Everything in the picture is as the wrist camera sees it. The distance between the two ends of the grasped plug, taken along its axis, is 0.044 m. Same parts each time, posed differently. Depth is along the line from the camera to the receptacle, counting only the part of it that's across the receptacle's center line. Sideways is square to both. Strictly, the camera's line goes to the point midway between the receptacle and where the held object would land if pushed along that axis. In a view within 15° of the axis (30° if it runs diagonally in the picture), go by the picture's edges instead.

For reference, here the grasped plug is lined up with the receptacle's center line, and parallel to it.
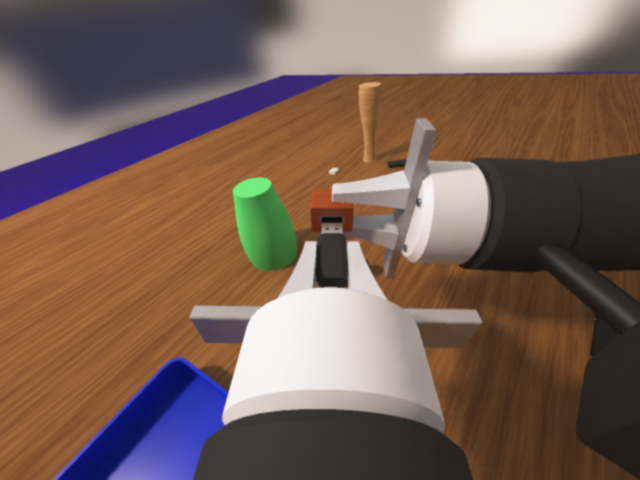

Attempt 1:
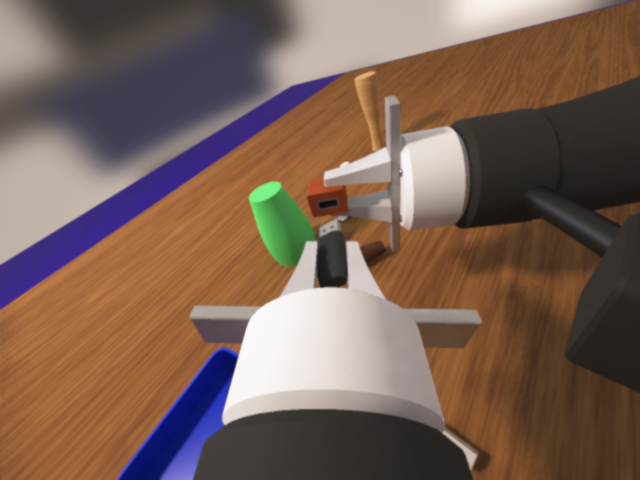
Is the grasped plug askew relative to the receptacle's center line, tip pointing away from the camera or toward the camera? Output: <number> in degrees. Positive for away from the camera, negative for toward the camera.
-1.3
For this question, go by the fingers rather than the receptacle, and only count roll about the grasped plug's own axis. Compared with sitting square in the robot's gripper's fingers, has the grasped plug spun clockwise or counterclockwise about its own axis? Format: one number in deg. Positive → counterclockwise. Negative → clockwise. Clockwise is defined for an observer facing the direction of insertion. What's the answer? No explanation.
31.6
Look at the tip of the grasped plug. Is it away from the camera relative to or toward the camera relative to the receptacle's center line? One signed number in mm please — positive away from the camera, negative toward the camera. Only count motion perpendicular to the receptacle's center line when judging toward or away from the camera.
-2
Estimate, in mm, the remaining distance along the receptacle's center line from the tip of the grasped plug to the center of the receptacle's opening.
27 mm

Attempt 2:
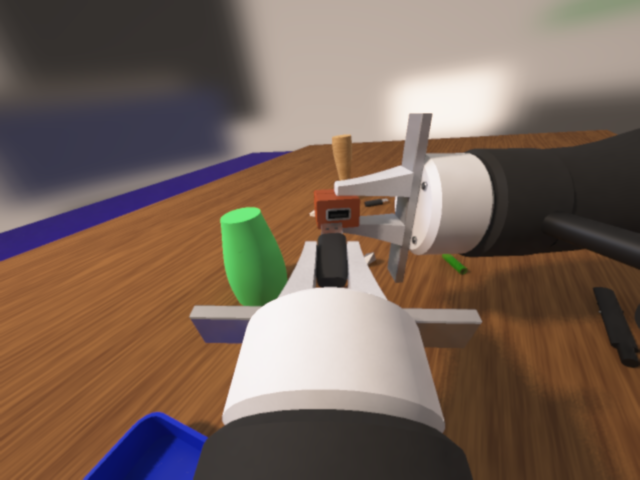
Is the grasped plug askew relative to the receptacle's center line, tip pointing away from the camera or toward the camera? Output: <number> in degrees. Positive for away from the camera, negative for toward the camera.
-10.6
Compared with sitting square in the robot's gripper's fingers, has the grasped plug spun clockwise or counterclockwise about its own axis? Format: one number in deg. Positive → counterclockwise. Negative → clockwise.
4.5
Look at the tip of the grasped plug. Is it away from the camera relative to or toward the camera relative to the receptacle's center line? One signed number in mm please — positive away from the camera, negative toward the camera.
5
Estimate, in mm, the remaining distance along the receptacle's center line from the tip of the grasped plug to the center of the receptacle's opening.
2 mm

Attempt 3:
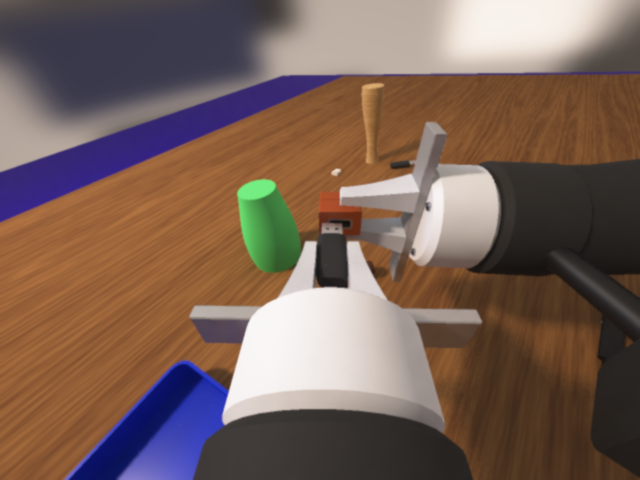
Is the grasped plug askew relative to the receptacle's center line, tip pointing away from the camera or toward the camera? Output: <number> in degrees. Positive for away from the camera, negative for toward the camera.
0.0
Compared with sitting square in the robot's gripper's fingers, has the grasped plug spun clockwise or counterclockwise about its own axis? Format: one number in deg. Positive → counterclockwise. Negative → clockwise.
-2.0
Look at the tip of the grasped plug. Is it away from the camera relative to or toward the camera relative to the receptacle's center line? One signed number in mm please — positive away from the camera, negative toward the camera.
-2
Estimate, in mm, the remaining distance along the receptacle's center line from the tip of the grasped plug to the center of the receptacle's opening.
4 mm

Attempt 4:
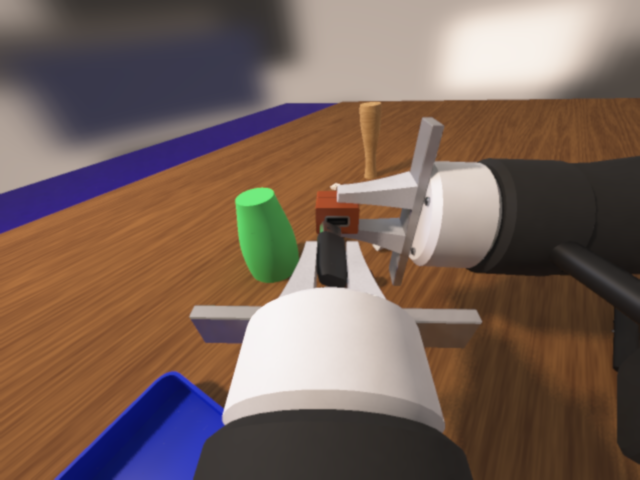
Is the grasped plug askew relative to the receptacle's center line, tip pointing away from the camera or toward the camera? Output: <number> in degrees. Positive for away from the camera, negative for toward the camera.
-3.0
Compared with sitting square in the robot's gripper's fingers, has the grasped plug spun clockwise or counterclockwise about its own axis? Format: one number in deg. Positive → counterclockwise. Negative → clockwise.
-27.7
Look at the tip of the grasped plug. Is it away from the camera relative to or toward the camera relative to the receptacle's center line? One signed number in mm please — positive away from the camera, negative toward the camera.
3
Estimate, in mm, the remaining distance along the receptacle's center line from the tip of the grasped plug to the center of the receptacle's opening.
1 mm

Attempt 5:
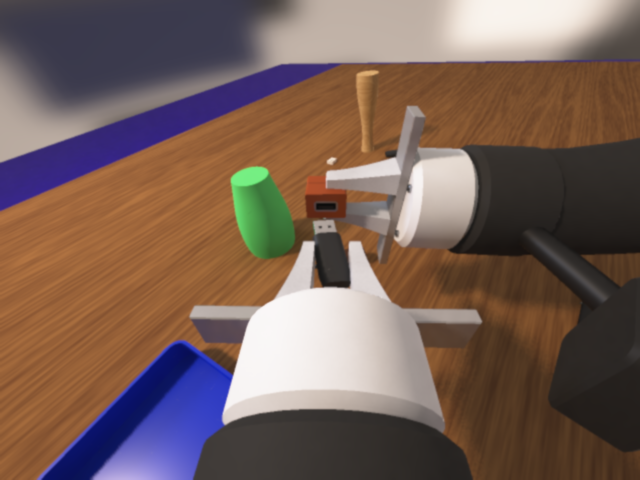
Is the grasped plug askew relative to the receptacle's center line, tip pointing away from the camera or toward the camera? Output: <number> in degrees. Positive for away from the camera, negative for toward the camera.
-5.0
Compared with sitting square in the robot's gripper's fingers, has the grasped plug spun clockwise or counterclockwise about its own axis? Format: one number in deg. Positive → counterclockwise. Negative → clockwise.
-5.0
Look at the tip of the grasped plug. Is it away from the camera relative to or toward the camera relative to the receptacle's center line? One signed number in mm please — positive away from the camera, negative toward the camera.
1
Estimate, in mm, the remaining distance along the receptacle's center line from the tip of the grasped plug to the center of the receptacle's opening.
16 mm

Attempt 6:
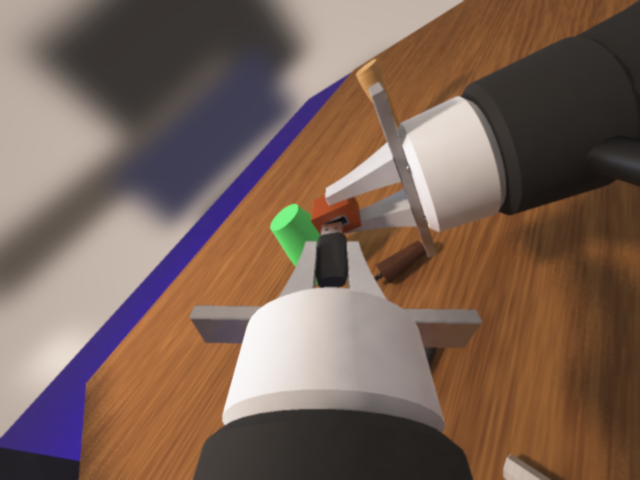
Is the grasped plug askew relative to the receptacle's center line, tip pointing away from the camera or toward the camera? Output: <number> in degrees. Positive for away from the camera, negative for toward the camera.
0.0
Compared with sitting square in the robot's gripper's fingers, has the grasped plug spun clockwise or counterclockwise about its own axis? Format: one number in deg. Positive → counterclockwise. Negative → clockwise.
11.7
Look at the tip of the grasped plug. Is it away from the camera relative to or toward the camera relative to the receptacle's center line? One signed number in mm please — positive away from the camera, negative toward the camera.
1
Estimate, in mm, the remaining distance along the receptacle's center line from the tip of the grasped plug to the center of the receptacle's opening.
2 mm

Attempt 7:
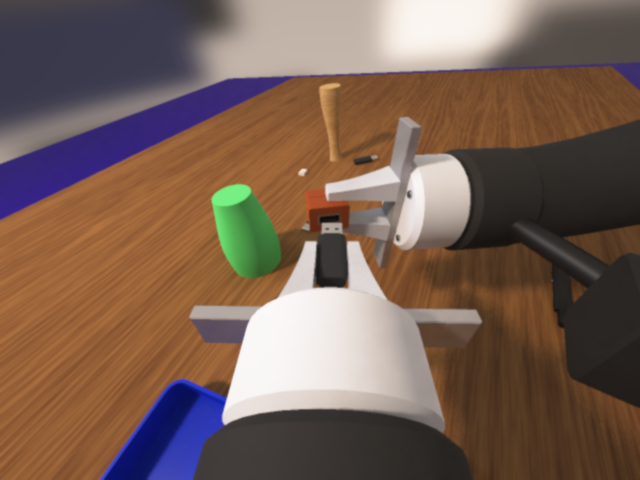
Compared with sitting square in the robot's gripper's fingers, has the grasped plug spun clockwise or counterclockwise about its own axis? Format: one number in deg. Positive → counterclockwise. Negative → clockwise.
0.0
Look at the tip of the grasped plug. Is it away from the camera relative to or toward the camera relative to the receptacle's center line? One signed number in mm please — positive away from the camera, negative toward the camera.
-3
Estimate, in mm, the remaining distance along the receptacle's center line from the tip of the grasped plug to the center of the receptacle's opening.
11 mm
